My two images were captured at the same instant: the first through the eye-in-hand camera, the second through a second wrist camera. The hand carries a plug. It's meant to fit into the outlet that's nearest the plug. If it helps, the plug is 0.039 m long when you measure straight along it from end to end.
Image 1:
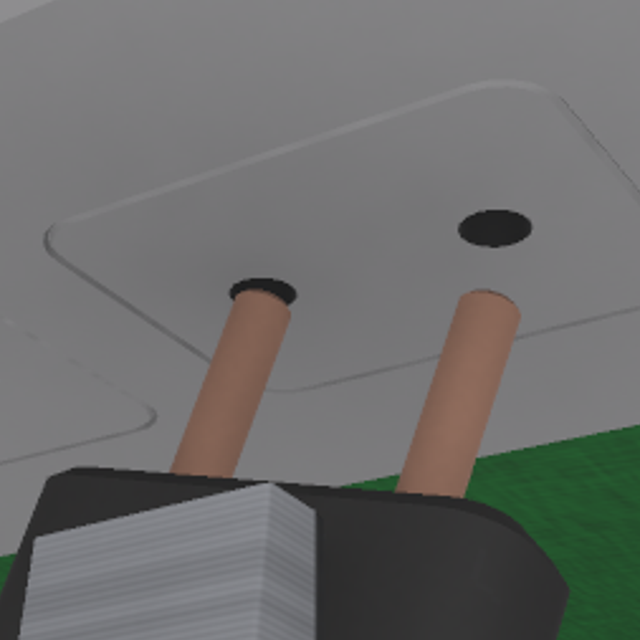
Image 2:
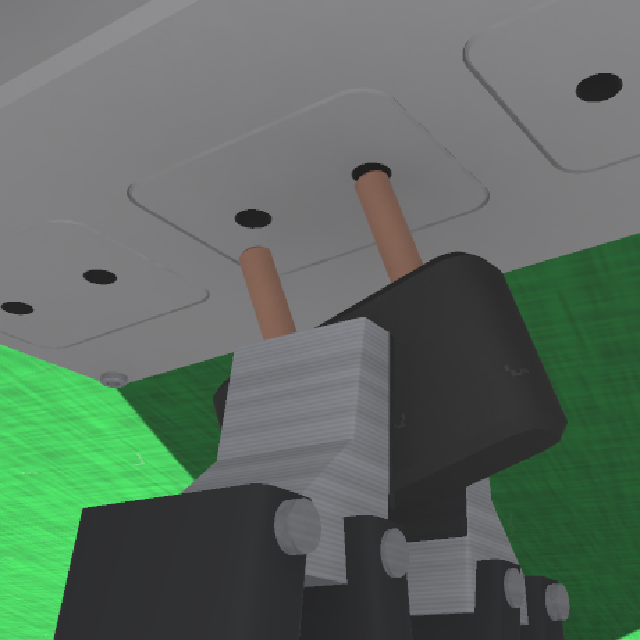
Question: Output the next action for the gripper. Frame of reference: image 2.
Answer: Tilt the plug's rear end 16.4° left and 2.2° farther from the camera, pivoting on its tip. Then push it straight in.
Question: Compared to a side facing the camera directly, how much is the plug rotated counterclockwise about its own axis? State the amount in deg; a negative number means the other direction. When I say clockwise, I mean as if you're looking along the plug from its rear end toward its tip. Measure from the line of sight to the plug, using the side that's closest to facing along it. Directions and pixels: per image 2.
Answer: 24.5
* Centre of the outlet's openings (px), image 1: (374, 262)
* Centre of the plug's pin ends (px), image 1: (373, 302)
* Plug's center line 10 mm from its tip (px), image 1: (330, 425)
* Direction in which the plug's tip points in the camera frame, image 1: [0.32, -0.89, 0.31]
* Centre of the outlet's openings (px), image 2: (310, 197)
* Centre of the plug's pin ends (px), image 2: (310, 217)
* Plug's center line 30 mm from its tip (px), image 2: (384, 426)
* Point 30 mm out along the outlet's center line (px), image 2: (311, 415)
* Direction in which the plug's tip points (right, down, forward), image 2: [-0.30, -0.87, 0.40]
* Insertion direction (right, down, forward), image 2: [-0.02, -0.92, 0.39]
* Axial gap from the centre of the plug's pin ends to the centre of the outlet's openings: 3 mm
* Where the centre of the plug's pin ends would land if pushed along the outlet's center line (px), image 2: (310, 196)
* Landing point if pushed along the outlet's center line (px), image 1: (374, 264)
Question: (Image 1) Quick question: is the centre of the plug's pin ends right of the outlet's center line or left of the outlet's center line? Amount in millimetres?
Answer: 0 mm
